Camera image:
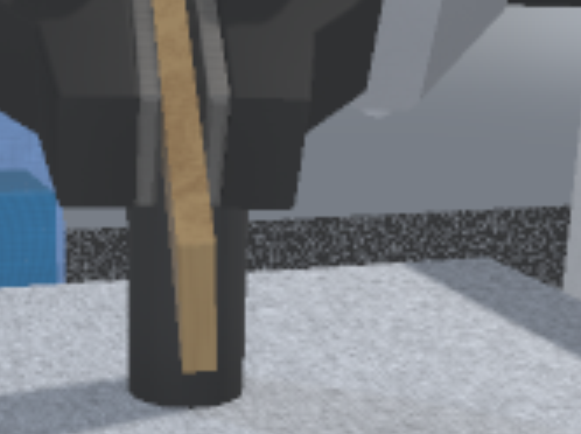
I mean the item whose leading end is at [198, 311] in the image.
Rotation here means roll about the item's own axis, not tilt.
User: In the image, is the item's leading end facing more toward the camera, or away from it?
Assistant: Toward
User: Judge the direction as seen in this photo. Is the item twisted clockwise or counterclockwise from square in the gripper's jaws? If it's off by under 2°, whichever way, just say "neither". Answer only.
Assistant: Counterclockwise
